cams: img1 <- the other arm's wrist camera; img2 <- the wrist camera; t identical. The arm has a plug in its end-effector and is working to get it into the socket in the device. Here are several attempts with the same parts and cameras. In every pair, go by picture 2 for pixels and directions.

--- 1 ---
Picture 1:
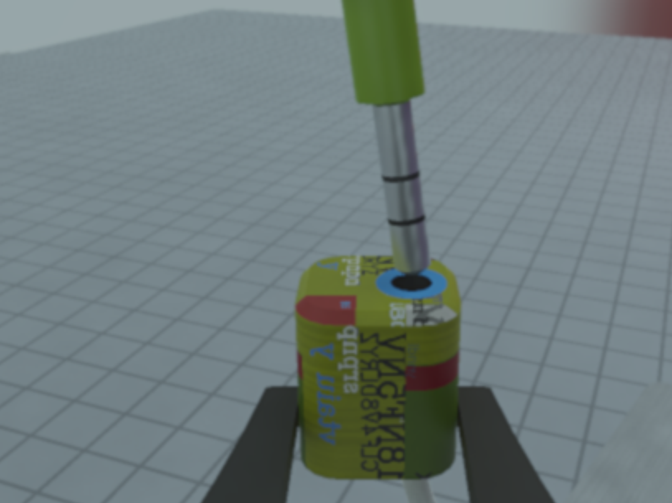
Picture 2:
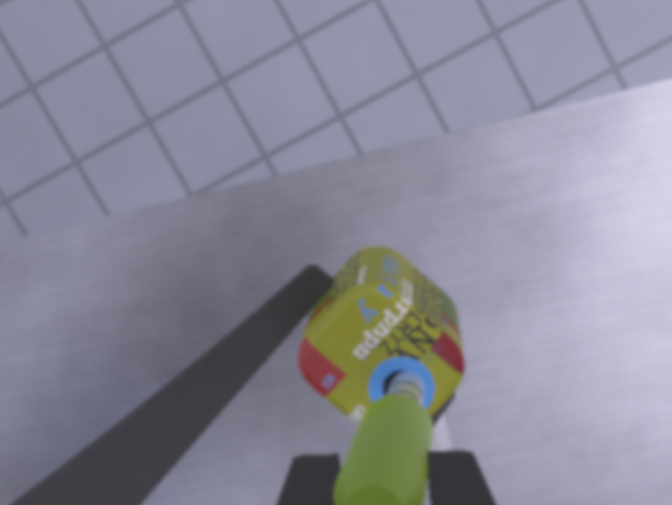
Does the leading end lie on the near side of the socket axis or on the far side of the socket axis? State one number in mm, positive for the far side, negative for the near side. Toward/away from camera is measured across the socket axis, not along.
-0.8
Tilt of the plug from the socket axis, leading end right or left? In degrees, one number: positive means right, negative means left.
3
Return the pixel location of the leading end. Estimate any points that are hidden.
(407, 387)
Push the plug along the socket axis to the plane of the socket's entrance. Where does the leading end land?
(407, 384)

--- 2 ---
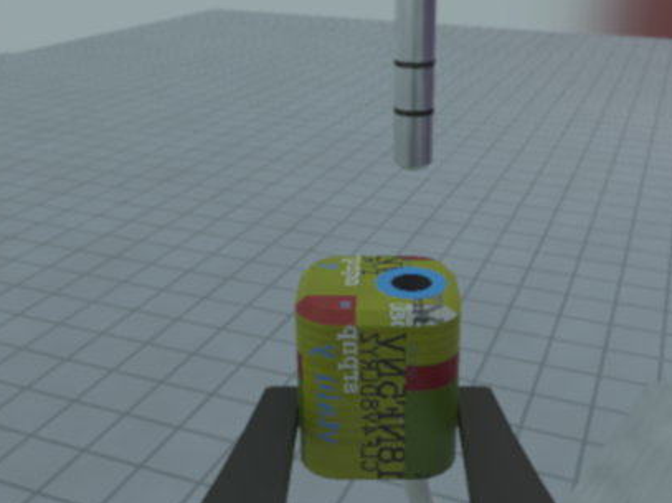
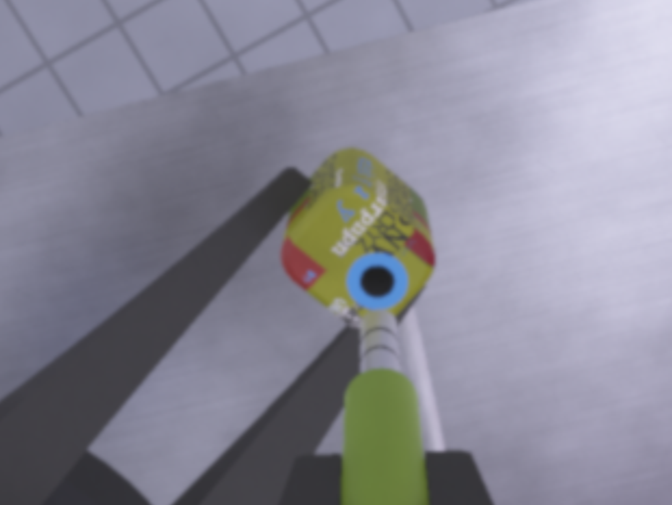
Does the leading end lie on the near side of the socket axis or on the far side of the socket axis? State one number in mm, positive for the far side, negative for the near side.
0.0
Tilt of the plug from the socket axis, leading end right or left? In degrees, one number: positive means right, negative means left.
0
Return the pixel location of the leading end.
(378, 323)
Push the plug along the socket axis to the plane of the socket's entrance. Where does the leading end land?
(377, 281)

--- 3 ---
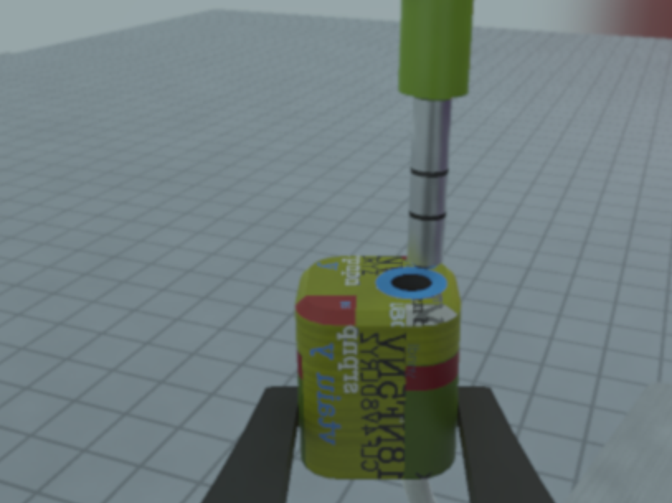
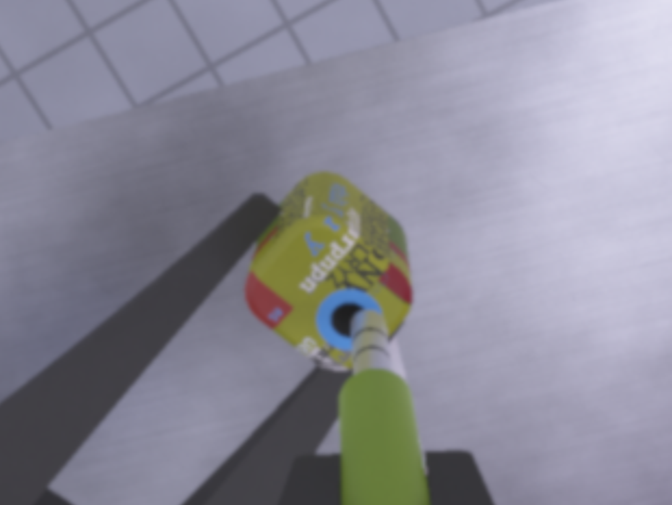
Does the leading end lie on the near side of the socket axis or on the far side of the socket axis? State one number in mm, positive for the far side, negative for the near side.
-0.3
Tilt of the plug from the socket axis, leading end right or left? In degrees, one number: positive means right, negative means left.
-2
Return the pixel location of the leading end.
(368, 323)
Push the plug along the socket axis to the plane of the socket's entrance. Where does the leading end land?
(368, 318)

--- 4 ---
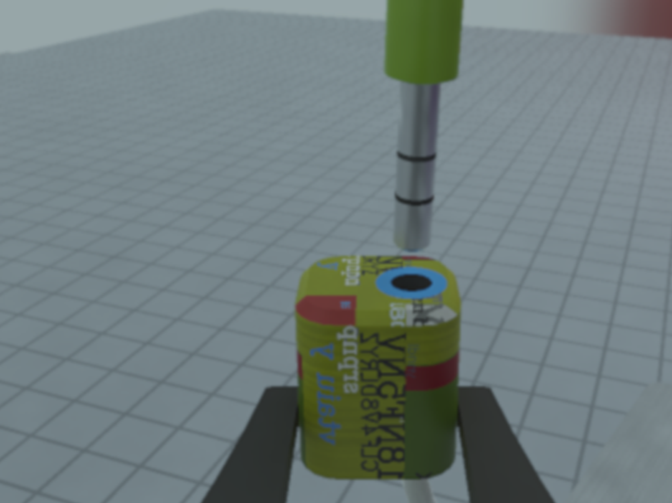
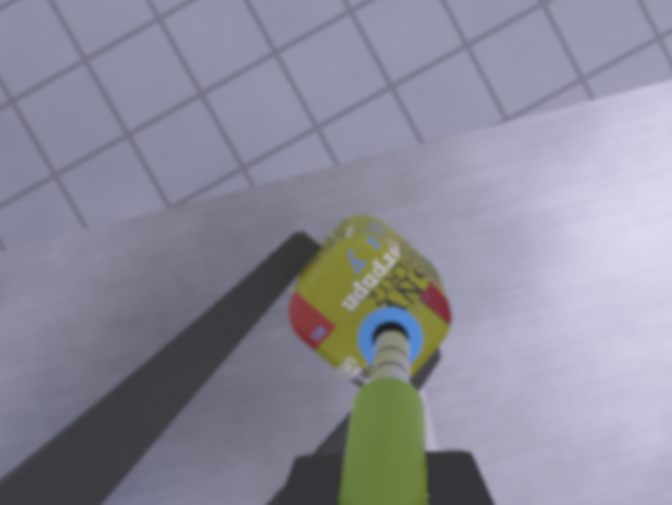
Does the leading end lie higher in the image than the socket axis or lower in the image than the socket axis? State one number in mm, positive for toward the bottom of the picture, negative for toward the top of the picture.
-0.3
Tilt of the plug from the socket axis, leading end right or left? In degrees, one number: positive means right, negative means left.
2
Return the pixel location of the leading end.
(392, 346)
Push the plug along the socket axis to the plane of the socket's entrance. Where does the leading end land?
(391, 337)

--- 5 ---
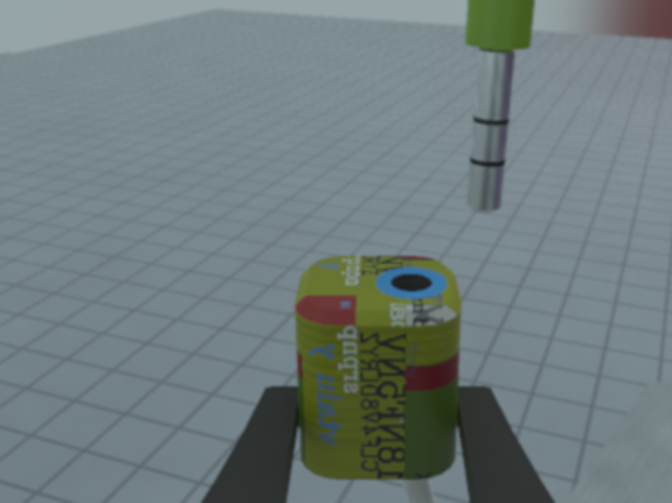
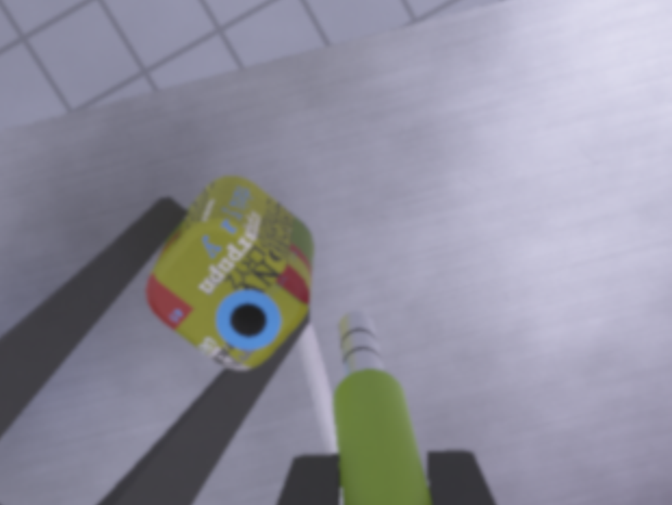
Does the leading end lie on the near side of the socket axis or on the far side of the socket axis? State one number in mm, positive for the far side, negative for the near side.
-4.2
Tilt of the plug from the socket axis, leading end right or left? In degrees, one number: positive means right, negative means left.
-3
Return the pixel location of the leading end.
(355, 324)
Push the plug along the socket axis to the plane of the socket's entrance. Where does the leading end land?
(354, 308)
